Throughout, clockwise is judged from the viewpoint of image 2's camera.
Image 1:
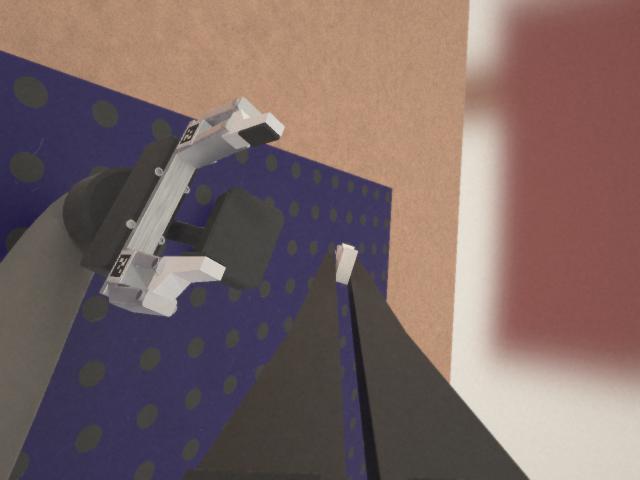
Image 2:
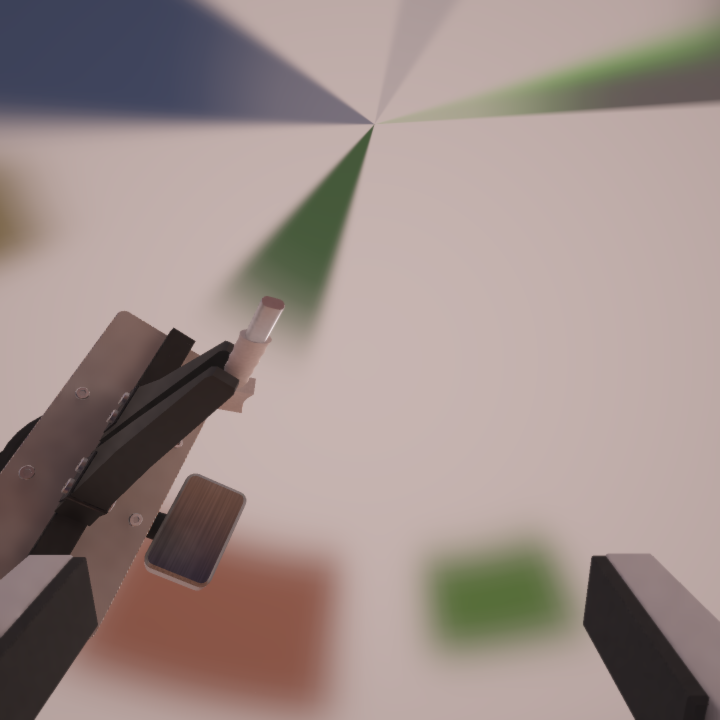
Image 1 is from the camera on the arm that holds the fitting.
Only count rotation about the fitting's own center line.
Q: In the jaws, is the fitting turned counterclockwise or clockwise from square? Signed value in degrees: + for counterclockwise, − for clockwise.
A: +16
